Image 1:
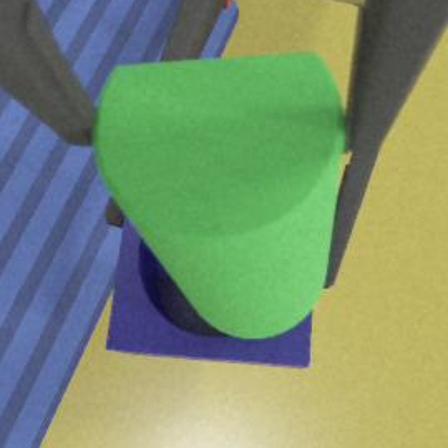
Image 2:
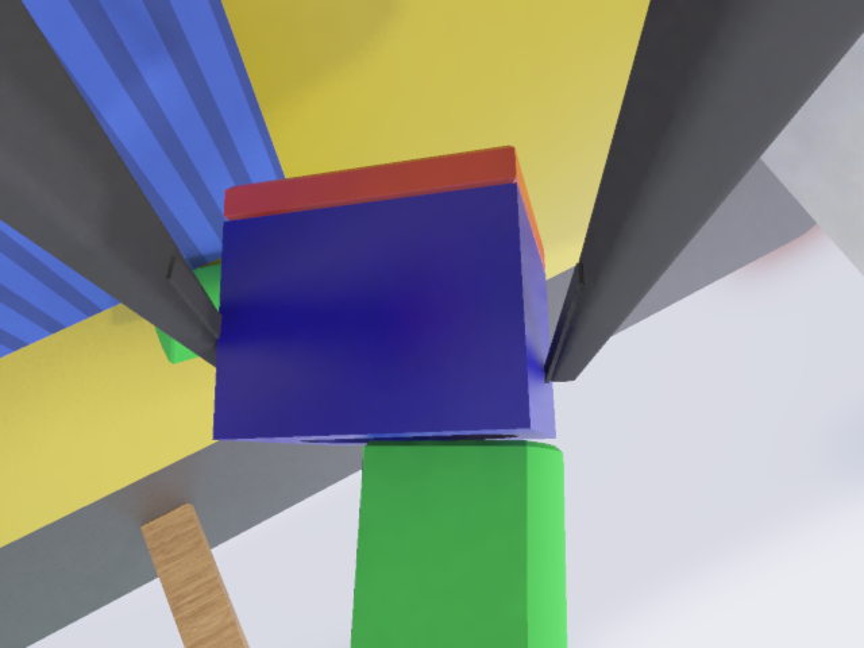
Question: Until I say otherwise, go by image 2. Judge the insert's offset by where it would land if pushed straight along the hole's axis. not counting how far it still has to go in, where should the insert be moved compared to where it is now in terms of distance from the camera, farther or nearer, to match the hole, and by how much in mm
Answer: farther, 1 mm
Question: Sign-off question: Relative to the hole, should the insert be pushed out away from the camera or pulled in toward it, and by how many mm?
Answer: Out away from the camera, 1 mm
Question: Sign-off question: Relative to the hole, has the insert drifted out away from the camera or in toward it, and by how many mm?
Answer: In toward the camera, 1 mm
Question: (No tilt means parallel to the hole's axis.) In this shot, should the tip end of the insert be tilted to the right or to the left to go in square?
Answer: It should be tilted to the left.
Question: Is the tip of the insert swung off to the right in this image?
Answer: Yes.
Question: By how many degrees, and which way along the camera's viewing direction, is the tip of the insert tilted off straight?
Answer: 4° away from the camera
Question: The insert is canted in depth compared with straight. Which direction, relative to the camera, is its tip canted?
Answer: Away from the camera
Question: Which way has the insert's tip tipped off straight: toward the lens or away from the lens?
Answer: Away from the lens, by 4°.
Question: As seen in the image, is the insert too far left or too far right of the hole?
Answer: Too far right
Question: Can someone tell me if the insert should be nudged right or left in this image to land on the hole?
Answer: It should be nudged left.
